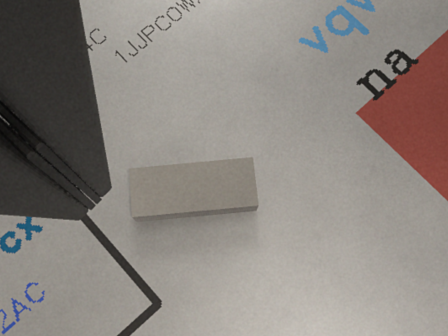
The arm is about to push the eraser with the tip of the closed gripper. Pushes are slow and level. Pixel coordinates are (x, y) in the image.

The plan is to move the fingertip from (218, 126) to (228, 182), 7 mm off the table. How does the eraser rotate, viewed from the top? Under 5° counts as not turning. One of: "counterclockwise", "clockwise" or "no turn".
clockwise
